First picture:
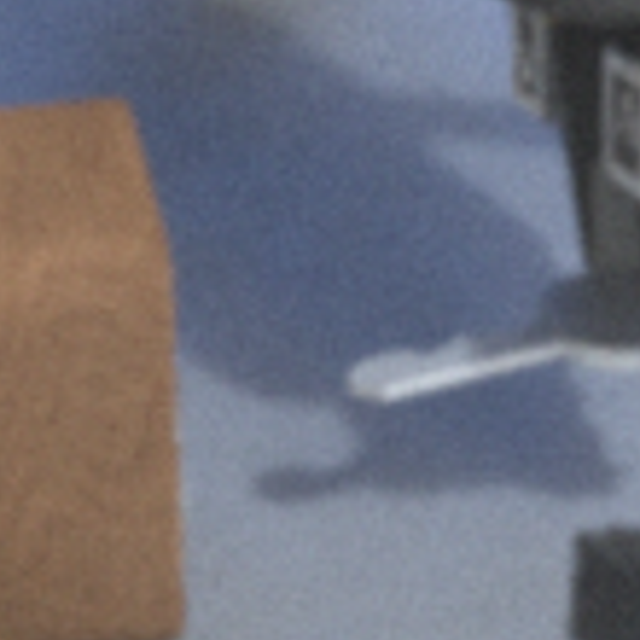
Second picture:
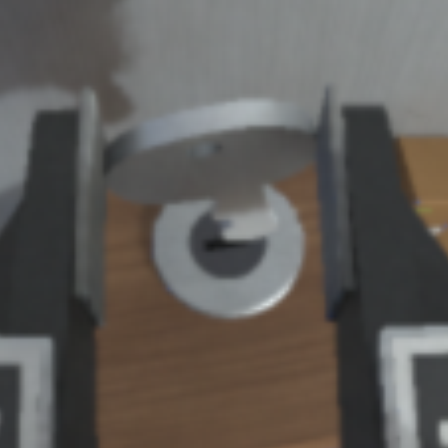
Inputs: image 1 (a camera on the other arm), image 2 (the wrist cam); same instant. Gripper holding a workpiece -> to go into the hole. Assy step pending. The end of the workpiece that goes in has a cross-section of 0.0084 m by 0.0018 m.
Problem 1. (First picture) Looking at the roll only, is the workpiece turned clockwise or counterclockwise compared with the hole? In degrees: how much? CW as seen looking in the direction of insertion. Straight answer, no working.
1° clockwise

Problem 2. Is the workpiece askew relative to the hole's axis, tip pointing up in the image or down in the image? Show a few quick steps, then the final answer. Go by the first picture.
Tip at (351, 384)
30 mm back along its center line: (556, 333)
If it were straight, that would be at (569, 364)
The difference has a component of 32.5 px up in the image
At about 7.34 px/mm, that's 32.5 / 7.34 = 4.4 mm
Its rear end leans asin(4.4 / 30) = 8° that way, so its tip points down in the image
=> down

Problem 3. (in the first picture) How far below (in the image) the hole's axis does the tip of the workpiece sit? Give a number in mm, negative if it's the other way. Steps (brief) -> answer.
Tip at (351, 384), hole at (172, 435)
Gap along the axis ≈ 24.3 mm
Pushed straight in, it lands at (172, 399)
Its miss has a component of 35.3 px up in the image
Scale that way ≈ 7.38 px/mm
Offset = 35.3 / 7.38 = 4.8 mm
=> -4.8

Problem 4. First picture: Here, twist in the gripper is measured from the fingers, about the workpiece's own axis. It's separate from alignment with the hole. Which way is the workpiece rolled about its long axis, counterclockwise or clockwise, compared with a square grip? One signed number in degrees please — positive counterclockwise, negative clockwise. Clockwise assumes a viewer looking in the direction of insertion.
+9

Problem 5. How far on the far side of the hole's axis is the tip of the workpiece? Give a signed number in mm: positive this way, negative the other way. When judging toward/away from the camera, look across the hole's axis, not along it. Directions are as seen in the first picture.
-5.5

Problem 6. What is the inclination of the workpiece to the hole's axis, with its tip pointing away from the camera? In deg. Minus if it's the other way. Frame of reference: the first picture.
-6

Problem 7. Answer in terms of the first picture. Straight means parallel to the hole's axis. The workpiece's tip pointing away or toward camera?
toward
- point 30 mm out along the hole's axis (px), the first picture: (388, 415)
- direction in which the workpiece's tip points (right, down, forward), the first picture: [-0.96, 0.22, -0.15]
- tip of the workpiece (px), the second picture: (251, 233)
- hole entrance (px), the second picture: (227, 242)
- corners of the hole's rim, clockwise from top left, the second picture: (202, 240), (250, 232), (252, 243), (205, 252)
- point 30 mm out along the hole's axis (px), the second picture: (229, 182)
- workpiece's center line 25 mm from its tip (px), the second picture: (230, 192)
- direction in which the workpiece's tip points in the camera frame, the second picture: [0.09, 0.29, 0.95]
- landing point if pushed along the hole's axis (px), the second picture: (247, 275)
